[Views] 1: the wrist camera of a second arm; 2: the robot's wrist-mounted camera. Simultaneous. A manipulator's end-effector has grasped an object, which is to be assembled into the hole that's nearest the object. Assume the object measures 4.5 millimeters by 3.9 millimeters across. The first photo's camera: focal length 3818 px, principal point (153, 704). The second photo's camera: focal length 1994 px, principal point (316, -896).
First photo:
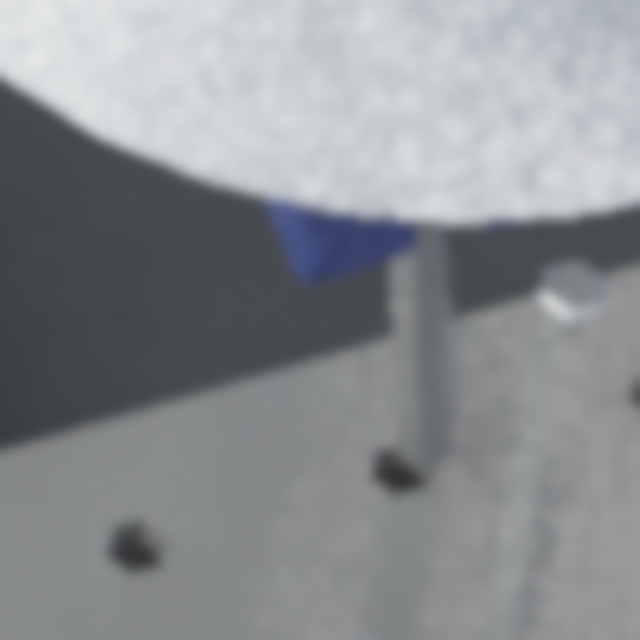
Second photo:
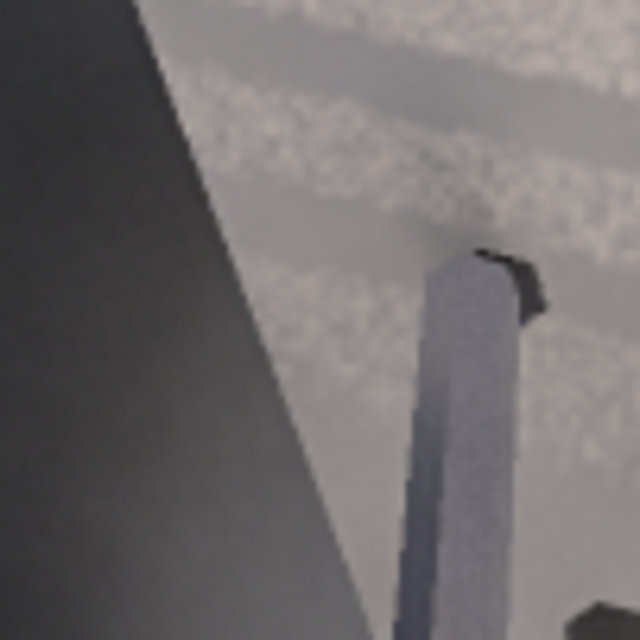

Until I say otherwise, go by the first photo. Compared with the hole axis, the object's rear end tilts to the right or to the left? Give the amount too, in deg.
Left, 5°

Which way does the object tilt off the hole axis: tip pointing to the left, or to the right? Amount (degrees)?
Right, 5°

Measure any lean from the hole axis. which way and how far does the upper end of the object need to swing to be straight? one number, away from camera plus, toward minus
-3°

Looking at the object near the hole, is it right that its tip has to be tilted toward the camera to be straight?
No

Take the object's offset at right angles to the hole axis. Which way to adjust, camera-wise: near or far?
Near.

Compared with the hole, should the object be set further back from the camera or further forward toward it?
Further forward

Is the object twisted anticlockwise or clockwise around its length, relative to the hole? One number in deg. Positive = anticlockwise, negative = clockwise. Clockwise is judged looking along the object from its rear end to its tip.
0
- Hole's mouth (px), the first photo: (401, 468)
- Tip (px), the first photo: (425, 448)
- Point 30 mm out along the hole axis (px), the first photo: (427, 254)
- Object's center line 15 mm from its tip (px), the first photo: (421, 336)
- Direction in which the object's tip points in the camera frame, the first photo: [0.08, 0.50, 0.86]
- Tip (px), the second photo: (473, 283)
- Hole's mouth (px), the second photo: (493, 294)
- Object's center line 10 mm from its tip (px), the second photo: (459, 503)
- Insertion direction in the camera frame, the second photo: [0.07, -0.28, 0.96]
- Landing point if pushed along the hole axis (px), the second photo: (473, 261)
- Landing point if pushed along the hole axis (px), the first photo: (424, 456)

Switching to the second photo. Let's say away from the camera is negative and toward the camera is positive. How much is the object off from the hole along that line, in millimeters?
+2 mm

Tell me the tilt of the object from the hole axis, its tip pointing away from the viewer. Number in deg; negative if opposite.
-4

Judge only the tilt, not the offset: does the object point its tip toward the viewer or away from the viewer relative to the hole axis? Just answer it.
Toward
